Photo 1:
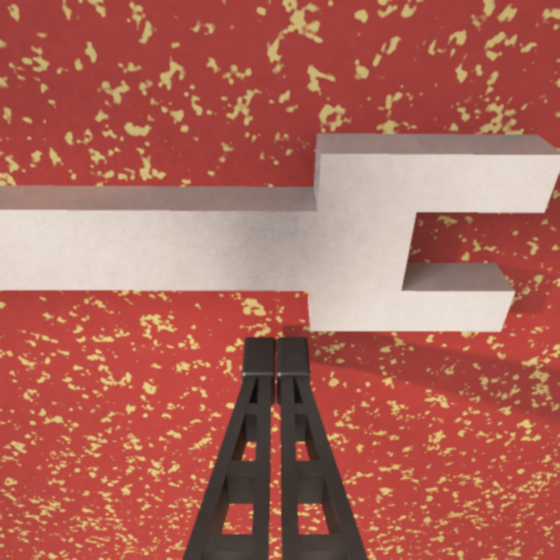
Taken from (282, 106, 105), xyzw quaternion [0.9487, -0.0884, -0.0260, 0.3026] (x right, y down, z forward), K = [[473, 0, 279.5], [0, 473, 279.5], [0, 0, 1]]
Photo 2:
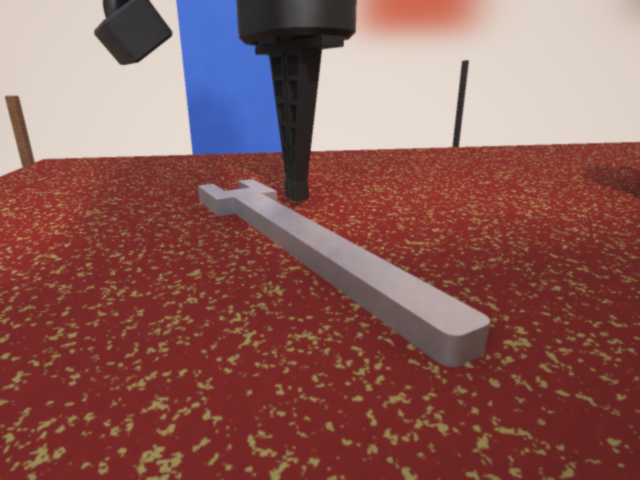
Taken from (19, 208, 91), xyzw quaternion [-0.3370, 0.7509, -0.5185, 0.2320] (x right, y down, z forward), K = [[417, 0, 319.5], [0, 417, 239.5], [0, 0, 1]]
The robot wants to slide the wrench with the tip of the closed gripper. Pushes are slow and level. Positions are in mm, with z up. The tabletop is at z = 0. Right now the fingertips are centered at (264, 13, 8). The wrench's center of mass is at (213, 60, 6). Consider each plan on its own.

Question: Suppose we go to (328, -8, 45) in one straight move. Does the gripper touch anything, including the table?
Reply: No

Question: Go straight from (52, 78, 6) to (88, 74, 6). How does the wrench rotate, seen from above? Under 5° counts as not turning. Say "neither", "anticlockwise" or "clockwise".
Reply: neither

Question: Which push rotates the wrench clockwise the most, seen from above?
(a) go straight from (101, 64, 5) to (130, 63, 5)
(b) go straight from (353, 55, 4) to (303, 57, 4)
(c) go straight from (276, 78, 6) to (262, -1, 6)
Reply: (c)

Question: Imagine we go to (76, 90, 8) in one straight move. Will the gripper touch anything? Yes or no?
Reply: Yes

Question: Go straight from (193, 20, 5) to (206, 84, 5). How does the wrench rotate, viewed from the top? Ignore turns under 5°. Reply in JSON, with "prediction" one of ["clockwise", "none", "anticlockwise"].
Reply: {"prediction": "clockwise"}

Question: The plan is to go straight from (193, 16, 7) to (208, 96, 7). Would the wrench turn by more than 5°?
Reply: Yes

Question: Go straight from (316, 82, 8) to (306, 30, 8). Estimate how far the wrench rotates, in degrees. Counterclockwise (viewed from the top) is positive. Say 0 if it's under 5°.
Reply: -15

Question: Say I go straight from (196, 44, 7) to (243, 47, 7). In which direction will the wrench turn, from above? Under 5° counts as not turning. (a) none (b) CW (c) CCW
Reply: a

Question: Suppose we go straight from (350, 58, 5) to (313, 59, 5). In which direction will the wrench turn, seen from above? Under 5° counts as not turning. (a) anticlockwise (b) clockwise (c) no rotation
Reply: c
